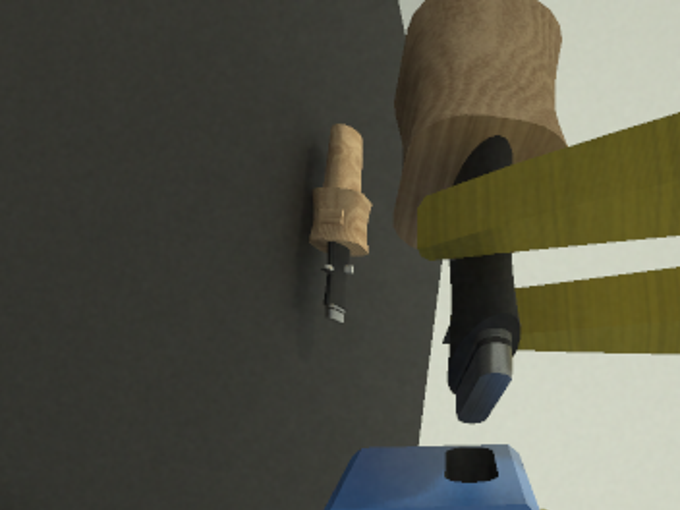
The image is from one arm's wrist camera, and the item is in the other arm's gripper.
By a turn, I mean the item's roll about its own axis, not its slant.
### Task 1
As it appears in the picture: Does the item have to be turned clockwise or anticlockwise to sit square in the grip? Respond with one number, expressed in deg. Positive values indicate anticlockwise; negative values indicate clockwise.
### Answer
23

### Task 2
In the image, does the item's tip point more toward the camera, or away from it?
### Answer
toward

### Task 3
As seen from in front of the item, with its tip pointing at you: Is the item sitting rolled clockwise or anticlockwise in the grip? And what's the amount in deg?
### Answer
clockwise, 23°
